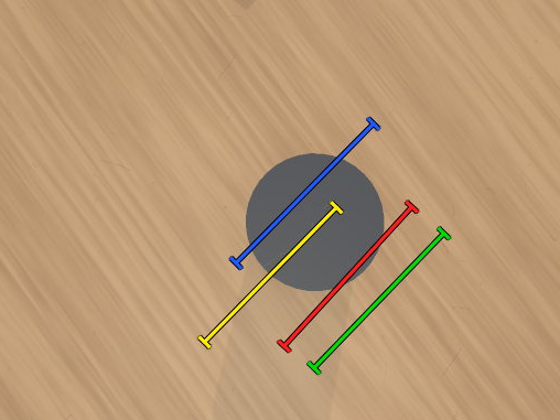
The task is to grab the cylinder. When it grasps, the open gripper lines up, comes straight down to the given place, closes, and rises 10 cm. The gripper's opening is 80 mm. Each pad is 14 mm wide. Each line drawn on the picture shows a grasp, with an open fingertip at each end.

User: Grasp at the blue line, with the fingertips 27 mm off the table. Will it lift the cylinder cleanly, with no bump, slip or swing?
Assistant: Yes.
